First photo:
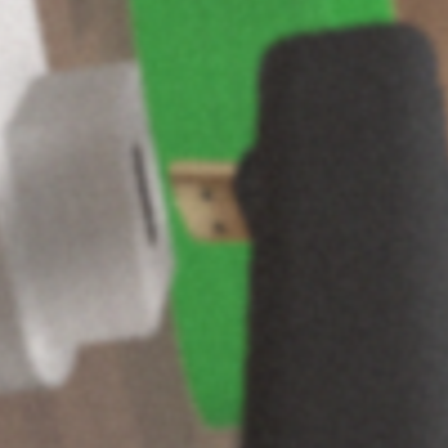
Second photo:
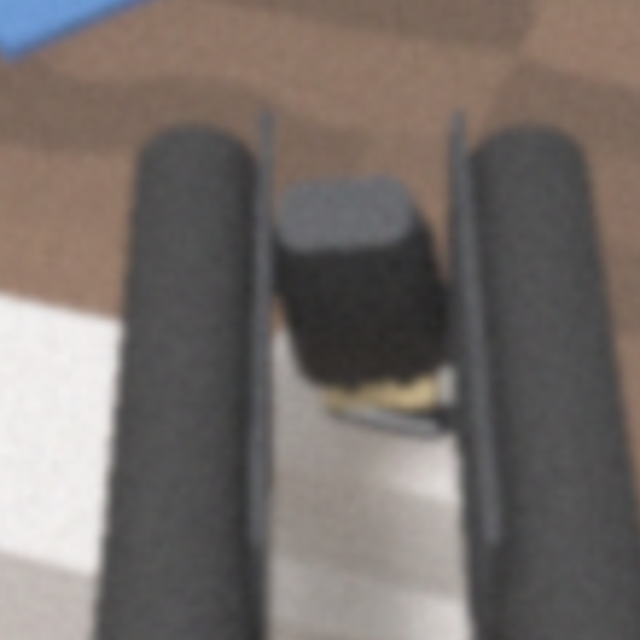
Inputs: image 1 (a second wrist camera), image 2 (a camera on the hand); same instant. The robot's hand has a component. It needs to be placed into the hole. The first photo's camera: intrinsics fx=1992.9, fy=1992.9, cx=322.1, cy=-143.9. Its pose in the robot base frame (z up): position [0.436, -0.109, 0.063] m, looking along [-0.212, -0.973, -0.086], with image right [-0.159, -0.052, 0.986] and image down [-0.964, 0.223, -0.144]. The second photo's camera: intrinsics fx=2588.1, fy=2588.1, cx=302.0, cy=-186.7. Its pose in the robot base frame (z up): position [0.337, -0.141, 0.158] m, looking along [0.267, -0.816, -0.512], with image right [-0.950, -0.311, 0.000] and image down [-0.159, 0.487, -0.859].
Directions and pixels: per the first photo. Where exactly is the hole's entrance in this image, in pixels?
[144, 194]

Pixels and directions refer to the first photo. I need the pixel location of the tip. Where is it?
[184, 200]

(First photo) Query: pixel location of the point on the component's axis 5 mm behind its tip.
[235, 202]

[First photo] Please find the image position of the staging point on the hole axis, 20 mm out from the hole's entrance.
[369, 164]

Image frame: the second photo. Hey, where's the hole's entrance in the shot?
[390, 410]

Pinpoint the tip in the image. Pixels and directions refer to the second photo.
[382, 393]

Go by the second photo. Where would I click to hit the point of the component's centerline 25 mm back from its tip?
[344, 213]

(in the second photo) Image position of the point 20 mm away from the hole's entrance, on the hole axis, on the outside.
[395, 187]

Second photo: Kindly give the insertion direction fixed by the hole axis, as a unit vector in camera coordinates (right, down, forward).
[0.00, 0.86, 0.51]

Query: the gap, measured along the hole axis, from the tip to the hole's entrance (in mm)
3.9 mm

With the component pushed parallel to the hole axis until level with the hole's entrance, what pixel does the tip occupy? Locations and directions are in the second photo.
[381, 434]

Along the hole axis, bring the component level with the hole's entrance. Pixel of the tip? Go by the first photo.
[140, 206]

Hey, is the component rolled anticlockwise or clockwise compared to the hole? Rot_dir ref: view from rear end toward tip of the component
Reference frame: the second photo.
anticlockwise

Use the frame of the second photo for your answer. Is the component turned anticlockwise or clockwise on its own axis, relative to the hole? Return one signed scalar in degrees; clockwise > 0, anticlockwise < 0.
-18.1

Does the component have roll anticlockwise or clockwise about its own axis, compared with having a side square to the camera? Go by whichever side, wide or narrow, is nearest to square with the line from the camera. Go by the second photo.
clockwise

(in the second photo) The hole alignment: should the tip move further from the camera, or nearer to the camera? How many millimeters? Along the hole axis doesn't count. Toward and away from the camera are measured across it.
further, 2.4 mm

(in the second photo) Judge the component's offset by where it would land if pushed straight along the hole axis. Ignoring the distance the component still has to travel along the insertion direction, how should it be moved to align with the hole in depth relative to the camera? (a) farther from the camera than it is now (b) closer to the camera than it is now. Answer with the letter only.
a

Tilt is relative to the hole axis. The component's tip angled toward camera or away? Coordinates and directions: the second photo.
away

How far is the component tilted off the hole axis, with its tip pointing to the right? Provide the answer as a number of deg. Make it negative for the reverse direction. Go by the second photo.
5.9
